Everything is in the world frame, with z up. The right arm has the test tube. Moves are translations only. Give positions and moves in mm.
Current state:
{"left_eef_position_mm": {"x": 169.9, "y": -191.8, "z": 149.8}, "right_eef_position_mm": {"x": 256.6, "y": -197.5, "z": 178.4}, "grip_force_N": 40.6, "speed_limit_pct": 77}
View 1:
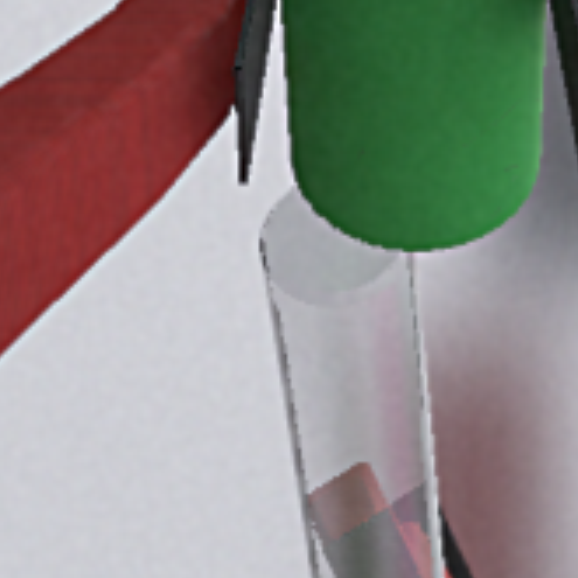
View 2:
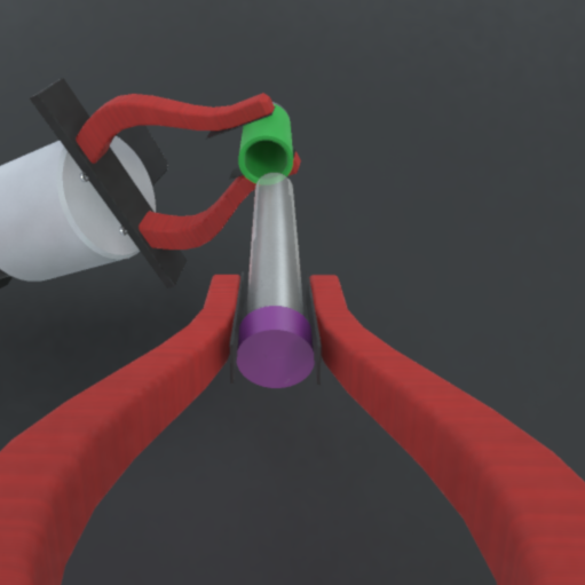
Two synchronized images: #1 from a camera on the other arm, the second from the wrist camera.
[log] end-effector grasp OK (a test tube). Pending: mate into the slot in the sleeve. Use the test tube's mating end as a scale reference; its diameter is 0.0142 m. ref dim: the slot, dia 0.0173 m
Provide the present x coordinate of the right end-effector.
256.6 mm
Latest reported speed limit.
77%
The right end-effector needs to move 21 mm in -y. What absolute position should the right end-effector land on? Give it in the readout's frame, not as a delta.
{"x": 256.6, "y": -218.5, "z": 178.4}
